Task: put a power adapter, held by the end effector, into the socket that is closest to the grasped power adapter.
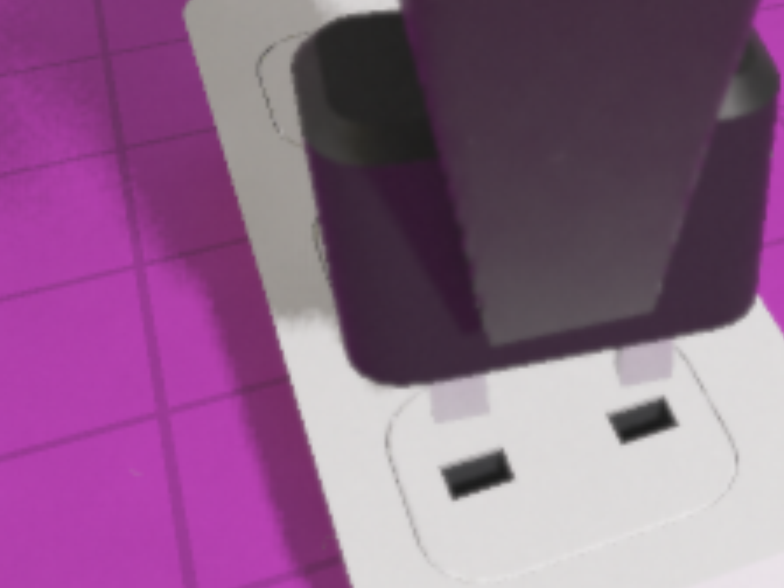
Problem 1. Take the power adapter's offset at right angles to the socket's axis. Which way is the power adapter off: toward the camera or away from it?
Toward the camera, 2.4 mm.
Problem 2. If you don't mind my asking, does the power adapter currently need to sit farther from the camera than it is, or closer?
farther
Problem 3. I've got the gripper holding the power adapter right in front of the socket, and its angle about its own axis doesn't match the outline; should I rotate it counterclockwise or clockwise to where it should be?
Rotate it 6° counterclockwise.
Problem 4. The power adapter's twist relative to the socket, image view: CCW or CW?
CW
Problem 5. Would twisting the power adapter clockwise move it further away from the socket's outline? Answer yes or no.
Yes
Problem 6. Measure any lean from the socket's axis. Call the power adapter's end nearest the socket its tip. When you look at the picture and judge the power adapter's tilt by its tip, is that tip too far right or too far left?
The tip is too far left.
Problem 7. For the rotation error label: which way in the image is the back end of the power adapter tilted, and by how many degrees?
Right, 2°
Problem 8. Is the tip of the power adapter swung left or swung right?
It's swung left.
